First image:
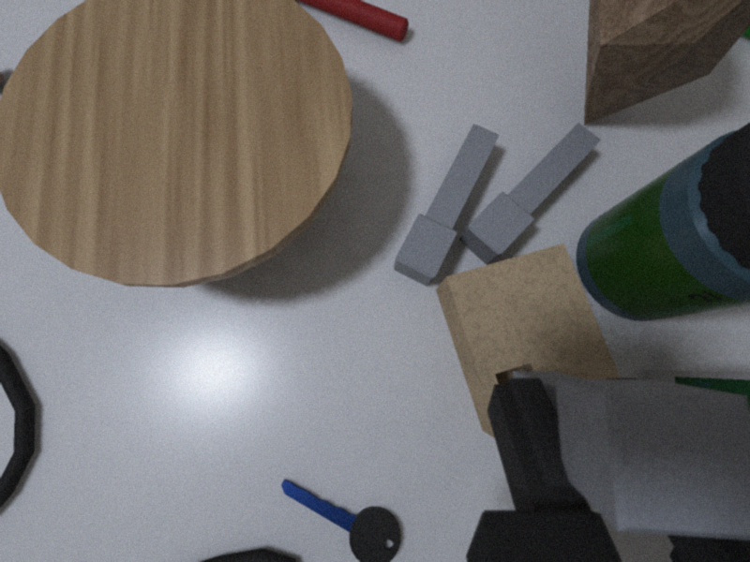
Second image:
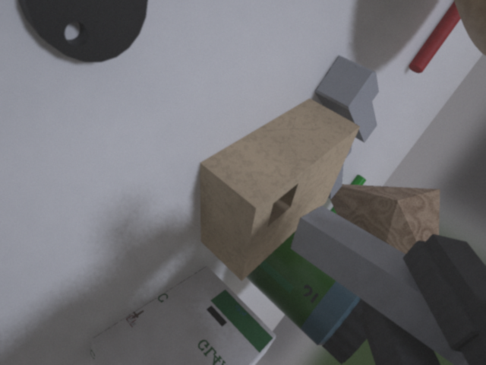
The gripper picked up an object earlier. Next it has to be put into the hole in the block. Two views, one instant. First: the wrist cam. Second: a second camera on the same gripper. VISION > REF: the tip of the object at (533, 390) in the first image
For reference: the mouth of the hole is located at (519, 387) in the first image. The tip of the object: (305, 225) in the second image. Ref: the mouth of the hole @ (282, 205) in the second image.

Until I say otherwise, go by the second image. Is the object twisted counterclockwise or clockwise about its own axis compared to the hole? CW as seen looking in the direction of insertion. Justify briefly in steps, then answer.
Across its leading end, its midline runs from (300, 239) to (309, 212)
Matched to the hole, that would run from (303, 236) to (306, 214)
So it's rolled about 16° clockwise
Answer: Clockwise
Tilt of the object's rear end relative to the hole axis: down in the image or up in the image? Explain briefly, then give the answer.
Leading end at (305, 225)
30 mm back along its center line: (386, 278)
If it were straight, that would be at (382, 285)
The difference has a component of 8.3 px up in the image
At about 3.28 px/mm, that's 8.3 / 3.28 = 2.5 mm
Its rear end leans asin(2.5 / 30) = 5° that way, so its leading end points down in the image
Answer: Up
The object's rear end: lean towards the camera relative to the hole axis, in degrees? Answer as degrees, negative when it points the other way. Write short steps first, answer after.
If it were straight, the object would be seen about 78° from end-on
It's seen about 71° from end-on
Its rear end leans 78 - 71 = 7° closer to the camera, so its leading end points farther from the camera
Answer: 7
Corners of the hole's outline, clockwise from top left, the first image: (494, 374), (530, 363), (544, 401), (508, 412)
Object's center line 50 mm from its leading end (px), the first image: (597, 422)
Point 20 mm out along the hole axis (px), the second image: (327, 240)
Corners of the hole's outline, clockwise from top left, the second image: (273, 203), (298, 182), (290, 207), (267, 227)
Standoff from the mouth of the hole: 11.0 mm
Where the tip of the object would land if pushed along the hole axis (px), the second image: (281, 207)
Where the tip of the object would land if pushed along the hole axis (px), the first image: (521, 388)
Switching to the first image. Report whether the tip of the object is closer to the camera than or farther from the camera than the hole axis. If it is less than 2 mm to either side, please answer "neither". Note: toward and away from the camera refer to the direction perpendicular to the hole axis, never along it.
neither
